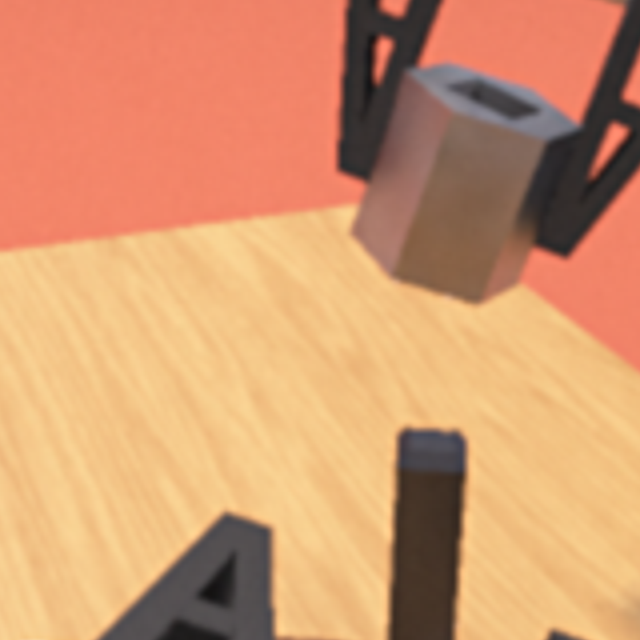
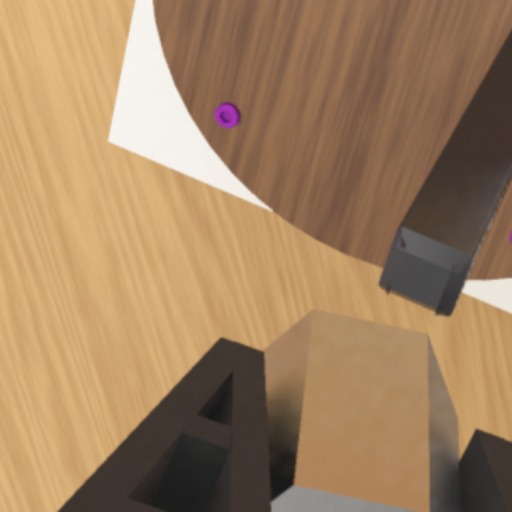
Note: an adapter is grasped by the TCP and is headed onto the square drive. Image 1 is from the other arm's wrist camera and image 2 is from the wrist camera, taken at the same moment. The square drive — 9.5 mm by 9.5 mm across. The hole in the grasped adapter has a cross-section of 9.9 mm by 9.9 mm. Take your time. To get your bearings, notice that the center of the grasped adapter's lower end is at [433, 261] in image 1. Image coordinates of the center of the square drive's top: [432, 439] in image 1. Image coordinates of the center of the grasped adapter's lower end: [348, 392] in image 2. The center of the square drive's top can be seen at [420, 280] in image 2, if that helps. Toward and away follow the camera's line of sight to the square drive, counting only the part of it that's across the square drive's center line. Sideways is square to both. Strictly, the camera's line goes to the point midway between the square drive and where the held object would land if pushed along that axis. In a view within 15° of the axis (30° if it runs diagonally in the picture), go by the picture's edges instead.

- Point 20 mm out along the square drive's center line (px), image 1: [440, 301]
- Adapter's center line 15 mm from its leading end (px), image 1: [473, 155]
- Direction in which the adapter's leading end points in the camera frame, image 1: [-0.30, 0.87, 0.39]
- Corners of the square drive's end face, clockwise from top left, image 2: [398, 241], [461, 267], [441, 318], [380, 292]
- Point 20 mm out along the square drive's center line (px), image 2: [369, 380]
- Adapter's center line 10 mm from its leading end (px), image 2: [343, 467]
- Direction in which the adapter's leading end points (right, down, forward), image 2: [0.09, -0.49, 0.87]
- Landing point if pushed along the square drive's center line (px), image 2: [414, 265]
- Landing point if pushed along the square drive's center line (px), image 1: [423, 432]

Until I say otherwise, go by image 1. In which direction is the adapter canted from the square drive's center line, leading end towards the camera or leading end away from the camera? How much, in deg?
0 deg

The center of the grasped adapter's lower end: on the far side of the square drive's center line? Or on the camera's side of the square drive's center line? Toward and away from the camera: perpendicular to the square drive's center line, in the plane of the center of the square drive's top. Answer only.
Far side

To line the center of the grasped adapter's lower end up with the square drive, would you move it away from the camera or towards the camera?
Towards

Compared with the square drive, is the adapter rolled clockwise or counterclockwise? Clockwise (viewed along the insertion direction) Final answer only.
Clockwise

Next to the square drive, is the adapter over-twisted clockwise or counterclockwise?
clockwise

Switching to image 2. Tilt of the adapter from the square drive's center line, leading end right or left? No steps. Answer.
Left

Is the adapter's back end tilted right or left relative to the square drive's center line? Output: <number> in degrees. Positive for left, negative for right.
-16
